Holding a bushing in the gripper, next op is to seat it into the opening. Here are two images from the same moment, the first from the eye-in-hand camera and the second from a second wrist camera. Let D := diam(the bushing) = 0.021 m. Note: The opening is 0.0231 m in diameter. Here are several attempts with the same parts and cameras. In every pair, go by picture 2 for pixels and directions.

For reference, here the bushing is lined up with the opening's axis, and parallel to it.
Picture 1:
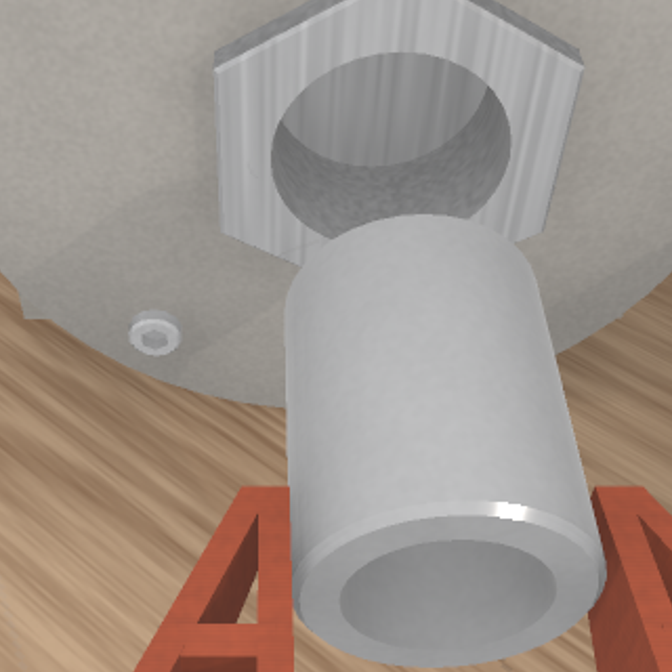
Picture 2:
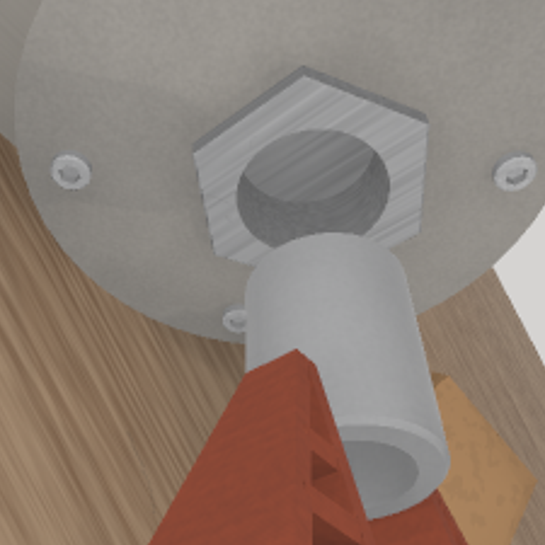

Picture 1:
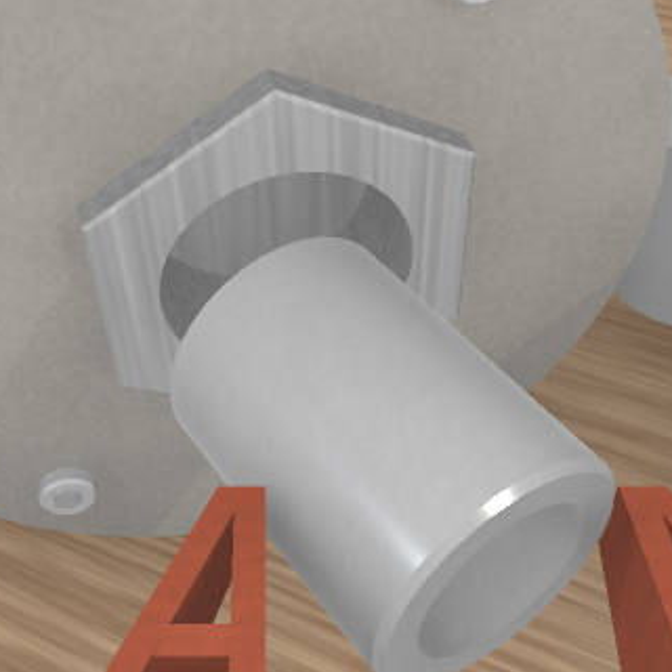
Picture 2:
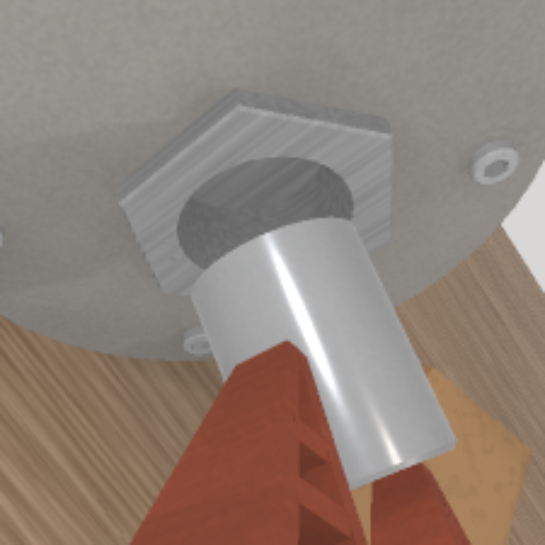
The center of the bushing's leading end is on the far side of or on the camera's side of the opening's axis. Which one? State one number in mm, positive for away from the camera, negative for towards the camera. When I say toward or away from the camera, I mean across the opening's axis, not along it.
-3.0

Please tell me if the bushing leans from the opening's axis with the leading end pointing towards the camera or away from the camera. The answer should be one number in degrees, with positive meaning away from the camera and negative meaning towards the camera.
-18
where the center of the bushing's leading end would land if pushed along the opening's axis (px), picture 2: [260, 209]

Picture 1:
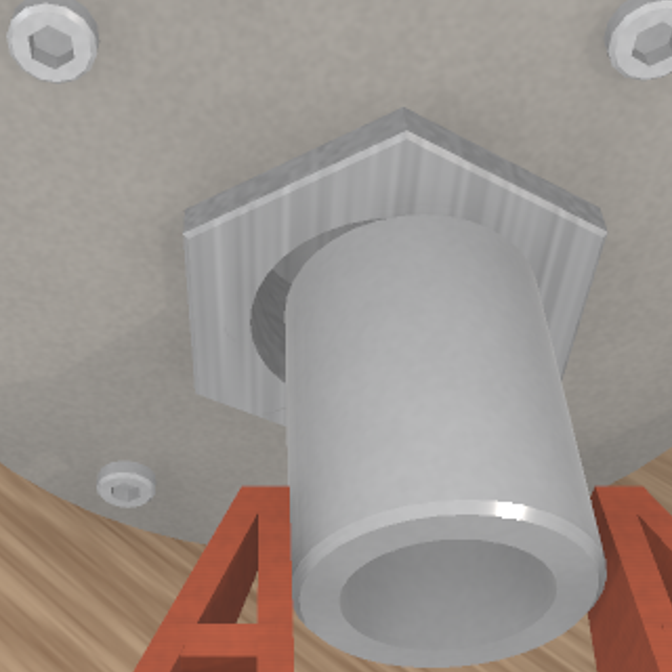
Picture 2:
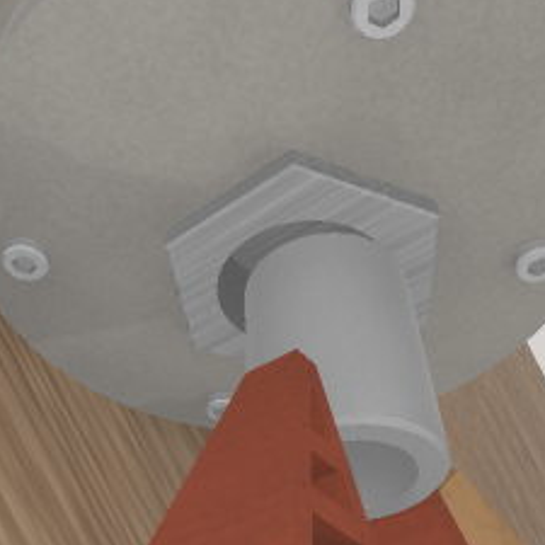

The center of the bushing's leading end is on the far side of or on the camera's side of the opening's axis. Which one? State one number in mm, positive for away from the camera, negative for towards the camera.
+0.8

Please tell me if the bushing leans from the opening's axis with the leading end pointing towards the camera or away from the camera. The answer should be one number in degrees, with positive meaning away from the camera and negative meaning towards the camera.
0
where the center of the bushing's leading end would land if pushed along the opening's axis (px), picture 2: [324, 291]

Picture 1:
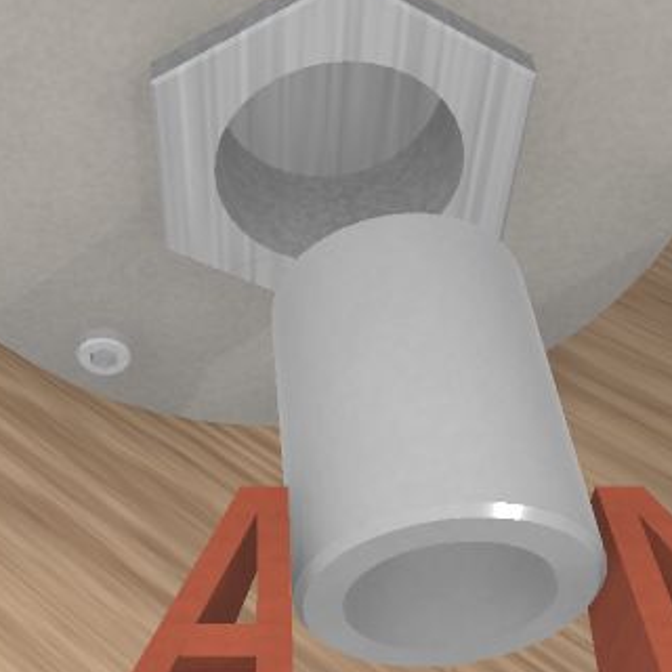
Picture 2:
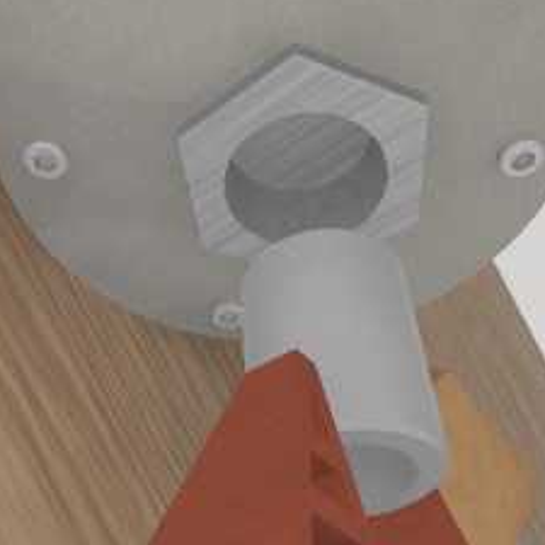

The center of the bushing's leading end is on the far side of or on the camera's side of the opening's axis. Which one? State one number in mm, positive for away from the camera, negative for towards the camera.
+4.0

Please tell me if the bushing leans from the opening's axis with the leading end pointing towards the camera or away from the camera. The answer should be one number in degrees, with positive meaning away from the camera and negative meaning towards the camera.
-1
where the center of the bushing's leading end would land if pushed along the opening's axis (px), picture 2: [310, 206]

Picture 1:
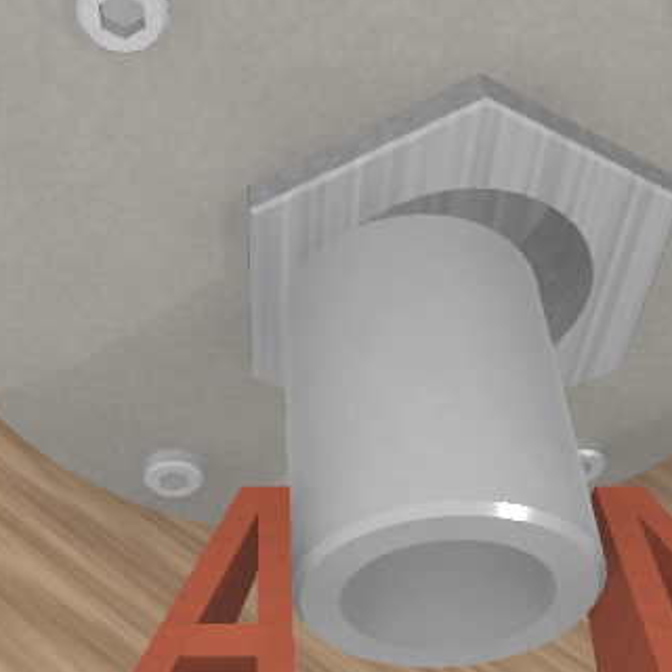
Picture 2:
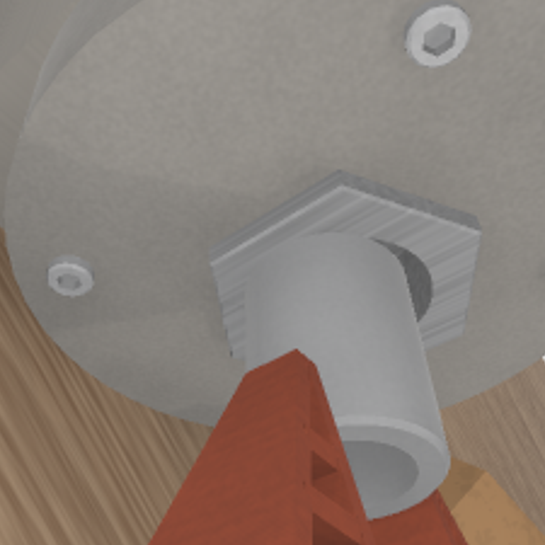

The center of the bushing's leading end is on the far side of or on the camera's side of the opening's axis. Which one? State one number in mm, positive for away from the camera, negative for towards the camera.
-2.7

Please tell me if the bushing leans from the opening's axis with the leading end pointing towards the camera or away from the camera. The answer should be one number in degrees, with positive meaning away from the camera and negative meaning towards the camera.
+2
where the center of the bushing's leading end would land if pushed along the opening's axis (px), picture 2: [324, 292]

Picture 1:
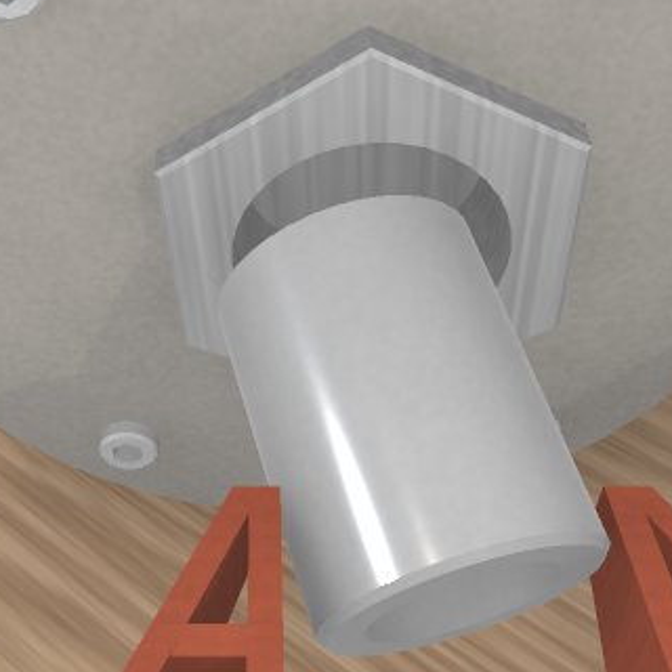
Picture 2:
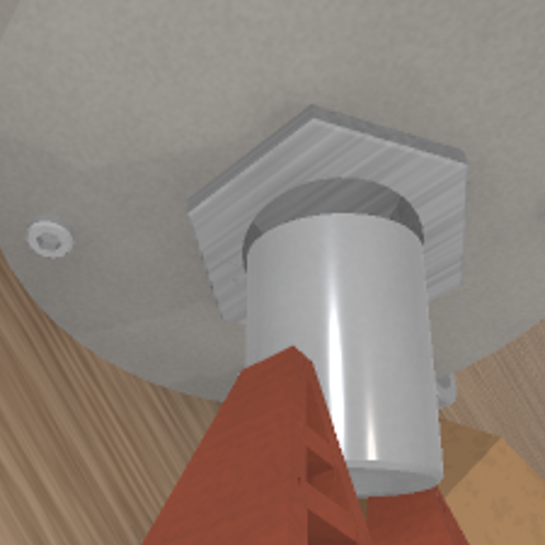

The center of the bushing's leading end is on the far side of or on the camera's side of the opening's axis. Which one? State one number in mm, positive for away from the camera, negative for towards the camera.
-2.7

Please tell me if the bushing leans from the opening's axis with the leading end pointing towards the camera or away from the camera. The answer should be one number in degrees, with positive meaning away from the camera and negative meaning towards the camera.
-20
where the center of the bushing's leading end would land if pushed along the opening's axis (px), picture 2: [330, 236]
